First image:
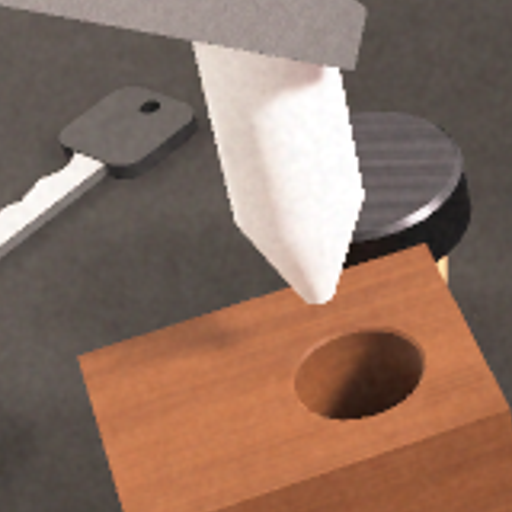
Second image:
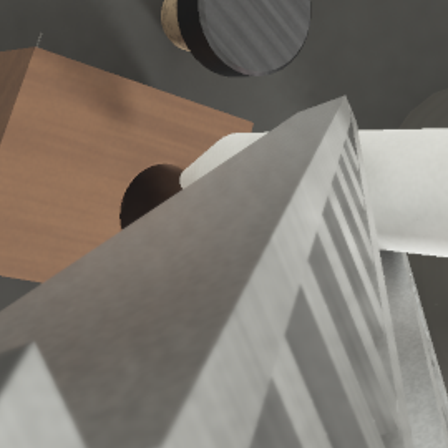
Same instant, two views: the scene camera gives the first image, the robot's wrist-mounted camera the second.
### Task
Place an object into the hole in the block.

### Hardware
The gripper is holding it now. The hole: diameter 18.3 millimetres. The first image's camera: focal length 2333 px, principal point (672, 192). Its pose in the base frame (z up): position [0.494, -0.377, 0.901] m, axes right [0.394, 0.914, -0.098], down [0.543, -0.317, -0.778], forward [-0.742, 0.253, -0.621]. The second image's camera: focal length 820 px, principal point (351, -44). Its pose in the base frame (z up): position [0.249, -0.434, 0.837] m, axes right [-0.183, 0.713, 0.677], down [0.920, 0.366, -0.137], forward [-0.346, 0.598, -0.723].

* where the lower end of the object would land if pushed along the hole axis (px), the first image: (332, 349)
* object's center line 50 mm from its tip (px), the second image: (373, 188)
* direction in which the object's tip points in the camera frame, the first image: [0.08, 0.81, 0.58]
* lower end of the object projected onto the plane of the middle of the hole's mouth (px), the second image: (162, 176)

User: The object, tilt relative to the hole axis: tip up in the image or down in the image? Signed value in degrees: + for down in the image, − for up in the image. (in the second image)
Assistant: 2
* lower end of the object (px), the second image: (189, 179)
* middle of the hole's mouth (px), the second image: (162, 209)
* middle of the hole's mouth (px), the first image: (358, 371)
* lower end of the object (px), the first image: (318, 294)
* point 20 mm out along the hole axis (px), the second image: (216, 218)
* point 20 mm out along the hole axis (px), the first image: (331, 264)

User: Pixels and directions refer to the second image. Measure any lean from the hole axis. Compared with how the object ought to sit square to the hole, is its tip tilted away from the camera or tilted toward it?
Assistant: Toward it

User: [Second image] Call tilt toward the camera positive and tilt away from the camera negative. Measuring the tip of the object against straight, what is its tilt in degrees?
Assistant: +2°
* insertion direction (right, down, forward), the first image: [0.10, 0.78, 0.62]
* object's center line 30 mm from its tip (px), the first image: (279, 117)
